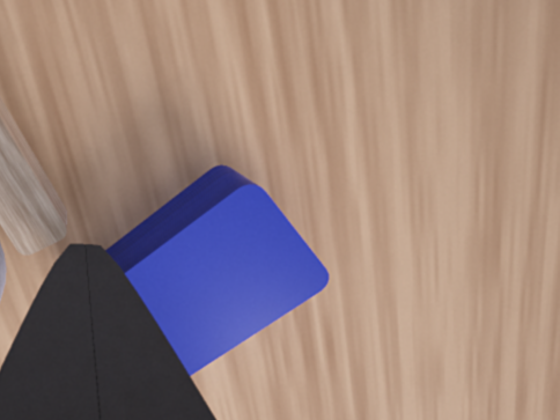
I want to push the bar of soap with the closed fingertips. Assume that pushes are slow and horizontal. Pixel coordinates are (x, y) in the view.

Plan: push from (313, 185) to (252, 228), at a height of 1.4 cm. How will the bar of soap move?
It slides along with almost no turn.
